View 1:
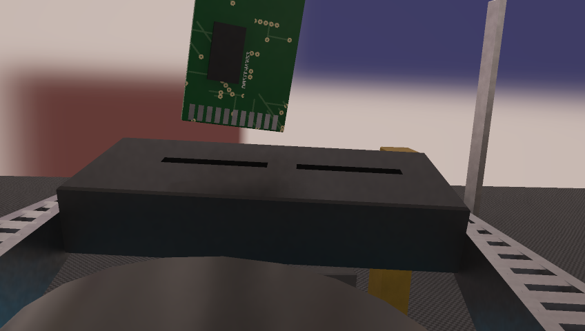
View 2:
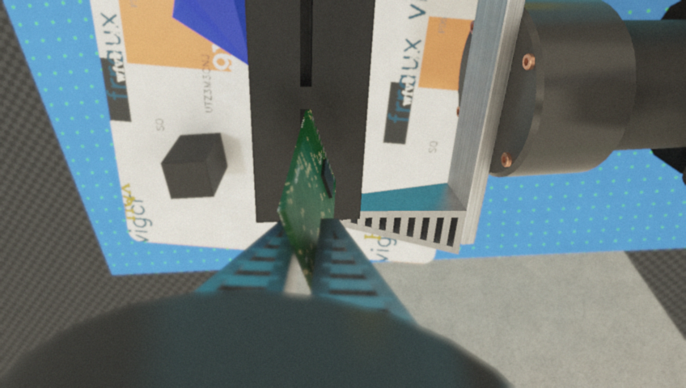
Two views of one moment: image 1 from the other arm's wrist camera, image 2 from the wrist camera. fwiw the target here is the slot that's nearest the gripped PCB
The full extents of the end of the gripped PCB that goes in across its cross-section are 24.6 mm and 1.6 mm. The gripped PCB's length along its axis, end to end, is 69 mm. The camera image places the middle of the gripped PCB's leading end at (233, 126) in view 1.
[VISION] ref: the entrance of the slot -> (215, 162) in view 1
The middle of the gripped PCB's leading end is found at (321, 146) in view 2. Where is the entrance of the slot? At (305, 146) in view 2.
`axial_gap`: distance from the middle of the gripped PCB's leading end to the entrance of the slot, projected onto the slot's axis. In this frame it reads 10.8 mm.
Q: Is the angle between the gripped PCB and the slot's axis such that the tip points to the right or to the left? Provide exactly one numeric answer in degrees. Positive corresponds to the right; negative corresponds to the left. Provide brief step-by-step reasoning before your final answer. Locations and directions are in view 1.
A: Tip at (233, 126)
20 mm back along its center line: (246, 40)
If it were straight, that would be at (234, 39)
The difference has a component of 12.4 px to the right
At about 4.47 px/mm, that's 12.4 / 4.47 = 2.8 mm
Its tail end leans asin(2.8 / 20) = 8° that way, so its tip points to the left
So: -8
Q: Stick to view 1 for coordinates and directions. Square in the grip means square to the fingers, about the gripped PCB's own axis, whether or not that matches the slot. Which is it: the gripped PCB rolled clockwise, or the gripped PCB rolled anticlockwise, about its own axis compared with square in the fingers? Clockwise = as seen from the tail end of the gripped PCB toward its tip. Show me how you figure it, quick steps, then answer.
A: Across its tip, its midline runs from (181, 119) to (282, 132)
Square in the fingers, that would run from (182, 117) to (285, 134)
So it's rolled about 20° anticlockwise
So: Anticlockwise
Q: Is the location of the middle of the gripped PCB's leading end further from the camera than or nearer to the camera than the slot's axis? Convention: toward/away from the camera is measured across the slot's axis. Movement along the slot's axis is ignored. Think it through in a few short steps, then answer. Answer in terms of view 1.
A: View 1: tip at (233, 126), slot at (215, 162)
View 2: tip at (321, 146), slot at (305, 146)
Let g be the gap along the axis, d the offset away from view 1's camera, and s the offset to the right in view 1
s ≈ 4.6 mm
In view 1 it looks 8.5 mm out along the axis: 0.94 g + 0.34 d - 0.01 s = 8.5
In view 2 it looks 4.8 mm across the axis (right is positive): -1.0 d - 0.01 s = 4.8
Solving: g = 10.8 mm, d = -4.8 mm
So: Nearer
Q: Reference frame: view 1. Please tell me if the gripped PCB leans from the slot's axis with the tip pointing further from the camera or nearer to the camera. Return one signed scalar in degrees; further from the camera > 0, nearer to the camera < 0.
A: -7
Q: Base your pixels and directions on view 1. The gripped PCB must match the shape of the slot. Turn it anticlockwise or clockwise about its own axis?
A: Clockwise
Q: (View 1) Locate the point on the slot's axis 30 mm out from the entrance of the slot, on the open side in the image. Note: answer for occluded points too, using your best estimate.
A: (213, 40)
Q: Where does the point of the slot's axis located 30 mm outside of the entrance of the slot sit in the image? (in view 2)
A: (313, 193)
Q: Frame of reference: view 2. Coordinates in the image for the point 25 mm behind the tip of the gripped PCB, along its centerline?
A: (316, 177)
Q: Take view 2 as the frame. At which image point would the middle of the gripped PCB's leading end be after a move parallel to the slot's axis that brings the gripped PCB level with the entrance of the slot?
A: (317, 131)
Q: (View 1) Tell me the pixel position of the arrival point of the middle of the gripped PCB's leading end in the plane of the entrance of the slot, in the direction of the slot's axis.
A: (233, 168)
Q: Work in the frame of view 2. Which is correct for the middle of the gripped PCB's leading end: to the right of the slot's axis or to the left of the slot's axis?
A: Right
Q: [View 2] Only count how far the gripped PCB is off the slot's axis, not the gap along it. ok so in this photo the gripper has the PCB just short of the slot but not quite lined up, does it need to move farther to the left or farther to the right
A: farther to the left
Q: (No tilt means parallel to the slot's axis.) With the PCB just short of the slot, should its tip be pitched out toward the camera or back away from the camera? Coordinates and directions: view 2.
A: Out toward the camera
